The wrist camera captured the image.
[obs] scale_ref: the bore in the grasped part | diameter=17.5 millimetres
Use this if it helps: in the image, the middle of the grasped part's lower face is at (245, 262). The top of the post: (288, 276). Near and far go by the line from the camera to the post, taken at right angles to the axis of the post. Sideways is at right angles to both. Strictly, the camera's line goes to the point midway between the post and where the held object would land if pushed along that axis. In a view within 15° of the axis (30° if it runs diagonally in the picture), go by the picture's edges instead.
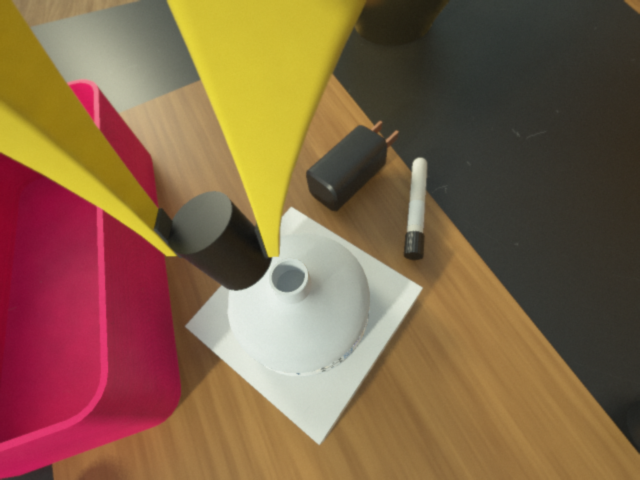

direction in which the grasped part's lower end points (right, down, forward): [0.36, 0.51, 0.78]
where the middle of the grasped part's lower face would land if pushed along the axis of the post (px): (261, 284)
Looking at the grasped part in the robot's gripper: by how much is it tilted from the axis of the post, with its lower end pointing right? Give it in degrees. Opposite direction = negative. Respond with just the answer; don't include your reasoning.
10
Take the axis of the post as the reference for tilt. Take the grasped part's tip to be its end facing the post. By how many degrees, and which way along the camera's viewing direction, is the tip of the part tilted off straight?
13° toward the camera
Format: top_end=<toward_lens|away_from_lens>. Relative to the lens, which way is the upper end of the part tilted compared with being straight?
top_end=away_from_lens
